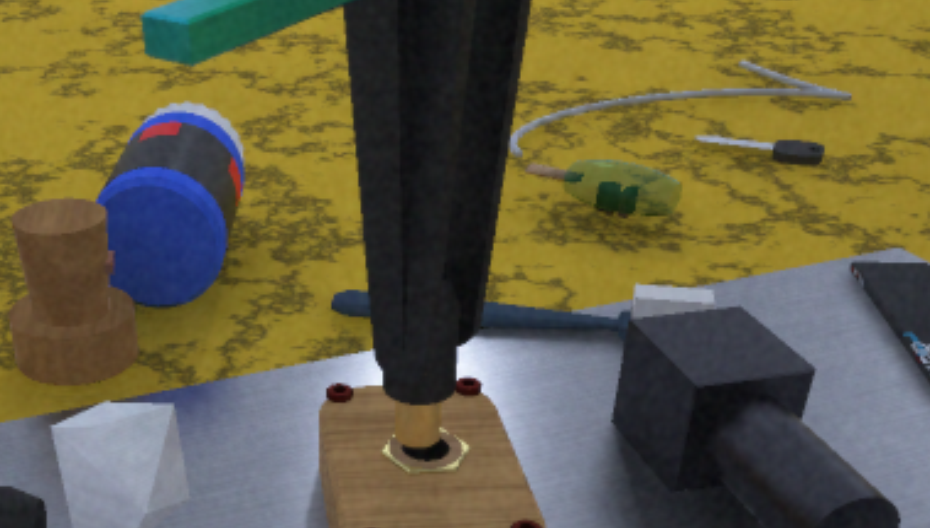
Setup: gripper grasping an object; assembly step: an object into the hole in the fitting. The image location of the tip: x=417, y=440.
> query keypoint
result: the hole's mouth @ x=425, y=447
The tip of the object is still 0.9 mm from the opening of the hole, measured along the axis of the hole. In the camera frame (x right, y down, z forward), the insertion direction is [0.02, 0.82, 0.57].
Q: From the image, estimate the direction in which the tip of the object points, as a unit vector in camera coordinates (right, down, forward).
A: [0.05, 0.80, 0.59]

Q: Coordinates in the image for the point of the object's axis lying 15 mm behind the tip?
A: x=419, y=381

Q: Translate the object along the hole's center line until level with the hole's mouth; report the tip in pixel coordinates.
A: x=417, y=443

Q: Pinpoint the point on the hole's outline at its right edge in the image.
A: x=449, y=449

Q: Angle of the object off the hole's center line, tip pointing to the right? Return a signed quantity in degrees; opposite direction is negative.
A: 1

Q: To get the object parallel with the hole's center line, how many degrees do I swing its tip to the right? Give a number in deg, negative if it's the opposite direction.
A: -1

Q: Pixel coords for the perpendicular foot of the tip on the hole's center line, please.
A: x=425, y=444

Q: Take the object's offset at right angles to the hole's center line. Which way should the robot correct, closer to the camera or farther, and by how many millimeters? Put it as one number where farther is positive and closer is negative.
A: -1.5 mm

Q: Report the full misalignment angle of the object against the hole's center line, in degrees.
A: 2°
